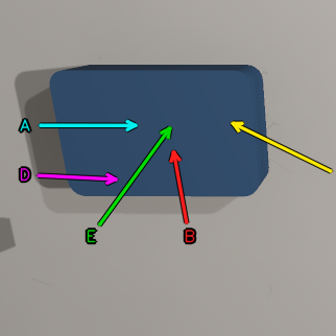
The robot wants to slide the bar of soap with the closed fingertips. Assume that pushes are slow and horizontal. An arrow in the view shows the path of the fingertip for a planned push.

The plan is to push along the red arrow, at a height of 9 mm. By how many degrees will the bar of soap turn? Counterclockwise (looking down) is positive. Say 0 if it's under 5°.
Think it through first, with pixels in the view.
The push goes from (186, 222) to (173, 152).
In the view, it goes mostly up.
The center of mass is at (167, 130).
The push's line passes through the center of mass.
Pushing up, through the center of mass, slides it with almost no turn.
Answer: 0
